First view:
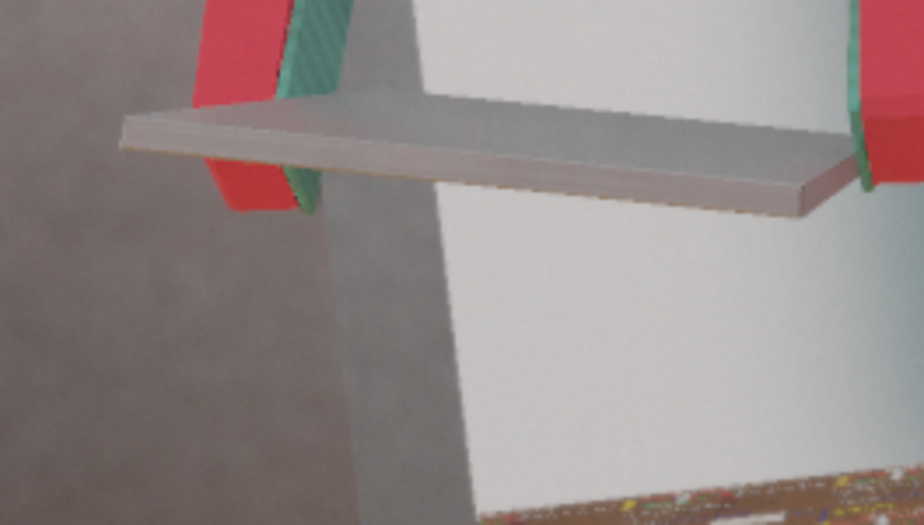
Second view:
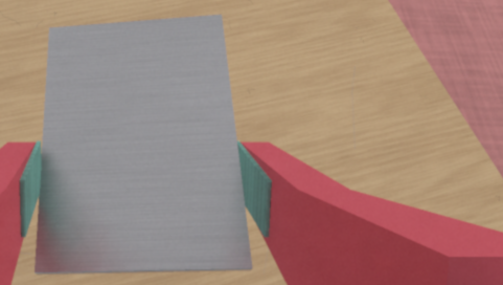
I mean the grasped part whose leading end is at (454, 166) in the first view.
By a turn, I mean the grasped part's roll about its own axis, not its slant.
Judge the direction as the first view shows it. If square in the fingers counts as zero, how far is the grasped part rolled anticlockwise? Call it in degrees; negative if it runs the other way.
-8.0

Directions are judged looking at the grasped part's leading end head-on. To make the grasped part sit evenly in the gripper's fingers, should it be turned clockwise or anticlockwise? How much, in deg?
Anticlockwise, 8.0°
